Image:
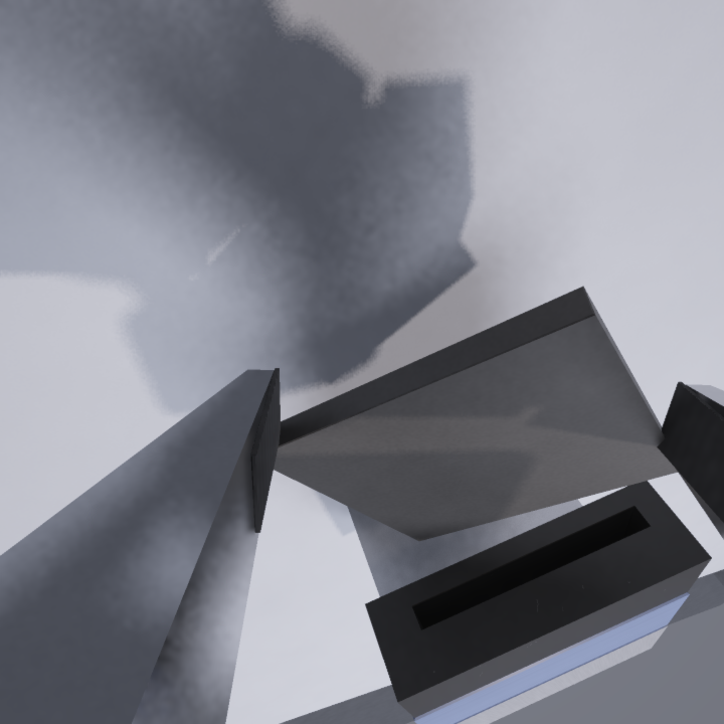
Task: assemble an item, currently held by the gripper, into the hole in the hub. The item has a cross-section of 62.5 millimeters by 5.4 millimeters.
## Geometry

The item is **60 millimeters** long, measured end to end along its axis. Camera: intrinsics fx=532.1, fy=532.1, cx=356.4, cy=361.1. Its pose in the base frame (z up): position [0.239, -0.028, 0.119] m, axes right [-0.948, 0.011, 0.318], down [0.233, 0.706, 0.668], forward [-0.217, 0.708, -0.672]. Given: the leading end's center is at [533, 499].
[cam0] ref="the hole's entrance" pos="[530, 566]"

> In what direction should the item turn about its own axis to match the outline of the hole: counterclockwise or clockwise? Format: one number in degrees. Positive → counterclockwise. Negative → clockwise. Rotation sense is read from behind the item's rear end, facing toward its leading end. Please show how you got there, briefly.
Across its leading end, its midline runs from [418, 531] to [678, 459]
Matched to the hole, that would run from [428, 569] to [652, 420]
So it's rolled about 19° clockwise
So: +19

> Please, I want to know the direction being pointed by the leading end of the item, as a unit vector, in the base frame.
[-0.59, 0.80, 0.07]

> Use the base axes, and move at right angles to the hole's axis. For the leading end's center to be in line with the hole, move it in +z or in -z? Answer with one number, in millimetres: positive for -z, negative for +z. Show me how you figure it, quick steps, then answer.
Move right ≈ -0.3 mm, along [-0.82, -0.20, 0.53]
Move away from the camera ≈ -8.2 mm, along [-0.52, -0.12, -0.85]
z: -0.3 × 0.53 + -8.2 × -0.85 = 6.8 mm
So: -6.8

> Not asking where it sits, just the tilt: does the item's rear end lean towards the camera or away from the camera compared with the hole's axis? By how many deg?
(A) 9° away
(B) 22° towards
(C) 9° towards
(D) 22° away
C

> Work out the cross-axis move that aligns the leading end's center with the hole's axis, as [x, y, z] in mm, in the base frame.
[4.5, 1.1, 6.8]

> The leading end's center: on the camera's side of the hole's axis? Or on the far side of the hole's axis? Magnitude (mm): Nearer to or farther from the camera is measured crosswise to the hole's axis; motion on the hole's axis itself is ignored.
Far side, 8.2 mm

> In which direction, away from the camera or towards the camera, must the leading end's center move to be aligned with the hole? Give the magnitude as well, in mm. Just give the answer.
Towards, 8.2 mm

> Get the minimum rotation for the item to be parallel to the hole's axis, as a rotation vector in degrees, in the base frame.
[-4, -1, -23]

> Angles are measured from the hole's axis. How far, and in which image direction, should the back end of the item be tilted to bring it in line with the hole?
21° to the right

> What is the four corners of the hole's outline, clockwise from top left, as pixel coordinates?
[411, 605], [634, 505], [651, 526], [421, 630]

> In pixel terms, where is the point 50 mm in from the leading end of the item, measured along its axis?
[423, 410]

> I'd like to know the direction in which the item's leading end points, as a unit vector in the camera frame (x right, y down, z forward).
[0.59, 0.47, 0.65]

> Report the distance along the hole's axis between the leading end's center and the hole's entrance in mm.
21.2 mm

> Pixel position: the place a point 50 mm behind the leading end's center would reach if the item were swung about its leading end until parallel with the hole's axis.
[537, 364]

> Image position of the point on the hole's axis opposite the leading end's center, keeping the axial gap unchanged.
[531, 533]

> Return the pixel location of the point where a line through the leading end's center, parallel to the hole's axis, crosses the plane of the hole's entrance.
[532, 535]
